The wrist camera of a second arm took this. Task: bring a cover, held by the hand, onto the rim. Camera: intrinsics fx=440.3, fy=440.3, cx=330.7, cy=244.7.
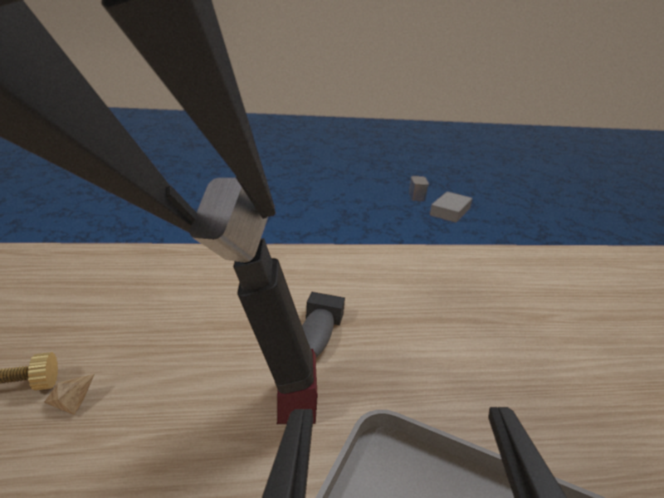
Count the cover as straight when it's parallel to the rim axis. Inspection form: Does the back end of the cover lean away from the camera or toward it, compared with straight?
The back end leans 27° toward the camera.
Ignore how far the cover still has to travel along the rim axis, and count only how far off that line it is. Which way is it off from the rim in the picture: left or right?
Right
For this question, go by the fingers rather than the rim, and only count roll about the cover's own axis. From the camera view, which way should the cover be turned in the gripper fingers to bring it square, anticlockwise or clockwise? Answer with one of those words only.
anticlockwise
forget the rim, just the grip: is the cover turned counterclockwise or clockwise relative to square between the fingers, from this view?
clockwise
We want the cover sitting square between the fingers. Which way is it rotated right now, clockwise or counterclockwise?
Right now it's rotated clockwise, by 27°.
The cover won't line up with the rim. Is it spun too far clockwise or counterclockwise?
It's spun 30° too far clockwise.
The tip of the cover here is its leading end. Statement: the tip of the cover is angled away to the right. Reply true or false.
true
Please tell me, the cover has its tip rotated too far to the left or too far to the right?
Too far to the right.
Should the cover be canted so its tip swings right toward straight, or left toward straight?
Left
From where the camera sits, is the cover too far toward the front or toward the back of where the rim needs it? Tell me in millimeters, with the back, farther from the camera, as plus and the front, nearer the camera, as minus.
-3.6 mm
